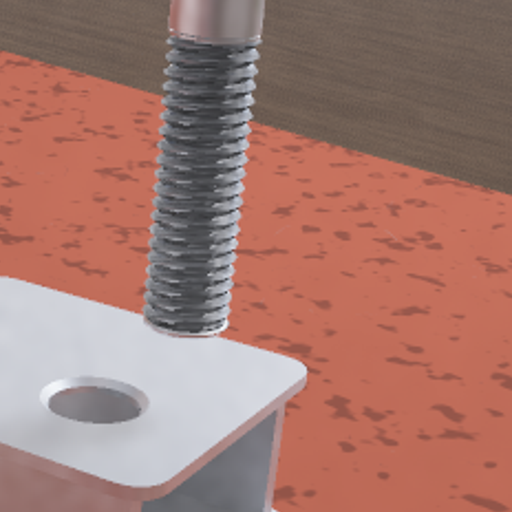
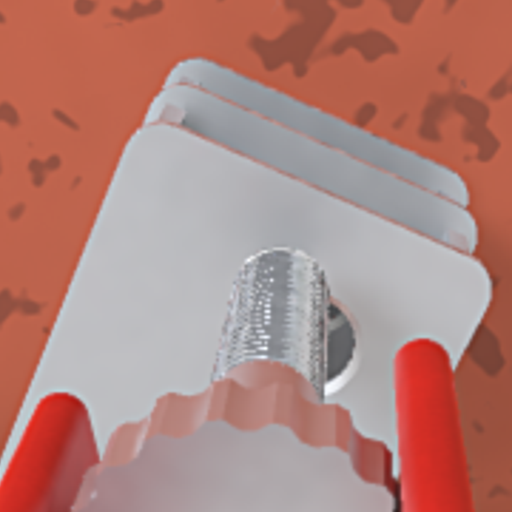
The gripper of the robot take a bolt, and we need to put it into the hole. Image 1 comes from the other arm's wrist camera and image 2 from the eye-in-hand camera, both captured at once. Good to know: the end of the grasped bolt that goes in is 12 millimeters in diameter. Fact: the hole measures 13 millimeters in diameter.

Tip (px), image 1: [184, 323]
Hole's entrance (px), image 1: [94, 399]
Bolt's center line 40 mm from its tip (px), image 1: [214, 29]
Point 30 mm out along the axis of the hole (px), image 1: [110, 191]
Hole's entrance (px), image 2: [305, 345]
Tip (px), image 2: [281, 291]
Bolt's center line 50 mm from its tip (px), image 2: [257, 457]
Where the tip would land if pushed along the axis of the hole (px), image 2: [285, 263]
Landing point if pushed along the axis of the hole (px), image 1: [176, 400]

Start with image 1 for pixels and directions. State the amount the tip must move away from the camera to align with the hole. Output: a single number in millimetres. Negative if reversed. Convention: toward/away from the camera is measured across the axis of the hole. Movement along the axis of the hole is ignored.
-2.0

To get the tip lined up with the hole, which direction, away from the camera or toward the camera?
Toward

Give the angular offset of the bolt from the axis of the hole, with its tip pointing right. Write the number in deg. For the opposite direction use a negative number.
0.0

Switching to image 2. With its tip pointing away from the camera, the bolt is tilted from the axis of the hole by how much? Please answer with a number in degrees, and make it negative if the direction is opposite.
0.0
